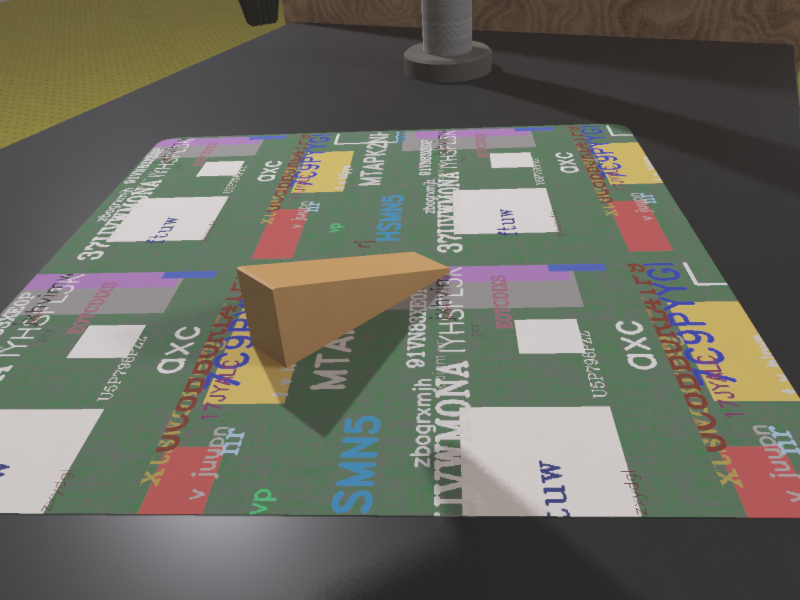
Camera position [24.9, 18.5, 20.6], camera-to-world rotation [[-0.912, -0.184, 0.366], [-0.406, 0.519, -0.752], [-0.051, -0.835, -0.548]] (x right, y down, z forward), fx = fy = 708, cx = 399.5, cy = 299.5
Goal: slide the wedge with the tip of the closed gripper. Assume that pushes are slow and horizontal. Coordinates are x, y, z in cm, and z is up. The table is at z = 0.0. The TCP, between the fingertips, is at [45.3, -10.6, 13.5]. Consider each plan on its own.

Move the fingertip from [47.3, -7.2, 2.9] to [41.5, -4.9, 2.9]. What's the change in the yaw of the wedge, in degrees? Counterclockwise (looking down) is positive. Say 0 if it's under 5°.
20

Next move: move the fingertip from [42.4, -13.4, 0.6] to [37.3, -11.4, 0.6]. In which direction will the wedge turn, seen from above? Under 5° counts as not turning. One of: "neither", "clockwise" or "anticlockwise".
clockwise

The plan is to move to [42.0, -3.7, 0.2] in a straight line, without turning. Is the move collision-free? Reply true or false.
false

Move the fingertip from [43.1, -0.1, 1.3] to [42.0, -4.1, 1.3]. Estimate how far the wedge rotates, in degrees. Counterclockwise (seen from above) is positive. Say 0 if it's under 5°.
0

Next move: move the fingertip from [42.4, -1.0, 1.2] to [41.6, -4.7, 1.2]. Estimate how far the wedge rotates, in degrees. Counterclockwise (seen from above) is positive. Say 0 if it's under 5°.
0

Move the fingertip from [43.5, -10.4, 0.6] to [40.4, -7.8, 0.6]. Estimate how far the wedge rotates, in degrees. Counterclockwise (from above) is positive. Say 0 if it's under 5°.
-22

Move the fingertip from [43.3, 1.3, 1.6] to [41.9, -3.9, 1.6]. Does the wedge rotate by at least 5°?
No.

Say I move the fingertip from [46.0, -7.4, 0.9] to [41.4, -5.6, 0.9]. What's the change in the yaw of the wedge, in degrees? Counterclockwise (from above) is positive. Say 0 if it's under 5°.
18

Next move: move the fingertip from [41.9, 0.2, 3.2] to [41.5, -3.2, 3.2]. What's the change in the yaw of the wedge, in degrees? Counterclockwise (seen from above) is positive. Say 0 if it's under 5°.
0

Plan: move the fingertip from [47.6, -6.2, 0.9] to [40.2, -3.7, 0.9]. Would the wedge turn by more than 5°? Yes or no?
Yes

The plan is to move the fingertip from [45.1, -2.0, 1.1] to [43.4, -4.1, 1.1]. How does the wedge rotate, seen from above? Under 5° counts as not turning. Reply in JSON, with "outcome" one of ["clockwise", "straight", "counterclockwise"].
{"outcome": "straight"}

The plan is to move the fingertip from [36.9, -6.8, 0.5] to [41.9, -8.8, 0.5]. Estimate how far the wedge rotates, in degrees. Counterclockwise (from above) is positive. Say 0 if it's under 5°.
40
